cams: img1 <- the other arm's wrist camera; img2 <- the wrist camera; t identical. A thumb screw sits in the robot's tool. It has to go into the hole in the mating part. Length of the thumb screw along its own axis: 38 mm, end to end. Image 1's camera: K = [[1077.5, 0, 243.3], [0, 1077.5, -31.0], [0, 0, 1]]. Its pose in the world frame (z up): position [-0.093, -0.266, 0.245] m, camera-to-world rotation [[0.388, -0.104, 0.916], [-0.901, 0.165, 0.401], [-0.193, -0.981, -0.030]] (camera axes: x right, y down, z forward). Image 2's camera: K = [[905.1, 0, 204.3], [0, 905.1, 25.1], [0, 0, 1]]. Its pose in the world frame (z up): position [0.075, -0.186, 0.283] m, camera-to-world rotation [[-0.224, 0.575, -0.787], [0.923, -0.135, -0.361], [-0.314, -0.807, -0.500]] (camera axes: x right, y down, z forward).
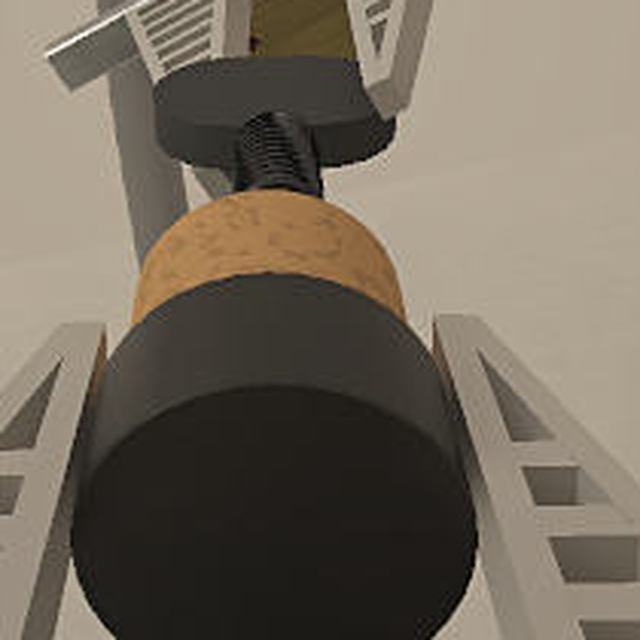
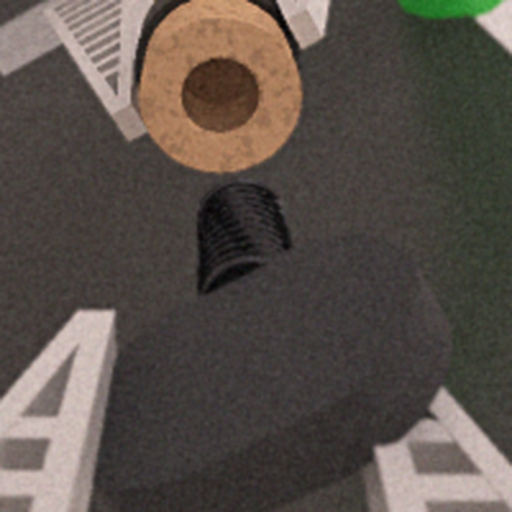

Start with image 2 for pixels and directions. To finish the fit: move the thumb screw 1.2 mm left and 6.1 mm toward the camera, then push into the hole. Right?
Yes. It's already straight, so go ahead.
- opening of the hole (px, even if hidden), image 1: [268, 307]
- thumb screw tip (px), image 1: [279, 221]
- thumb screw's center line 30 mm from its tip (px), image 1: [274, 101]
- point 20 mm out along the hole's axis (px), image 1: [265, 184]
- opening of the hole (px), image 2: [220, 97]
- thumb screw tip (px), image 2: [241, 217]
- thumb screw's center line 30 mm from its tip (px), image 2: [262, 397]
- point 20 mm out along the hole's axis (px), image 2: [225, 156]
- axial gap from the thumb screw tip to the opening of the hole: 23.0 mm
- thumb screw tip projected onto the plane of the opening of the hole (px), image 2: [233, 138]
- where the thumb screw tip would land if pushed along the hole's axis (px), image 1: [286, 369]
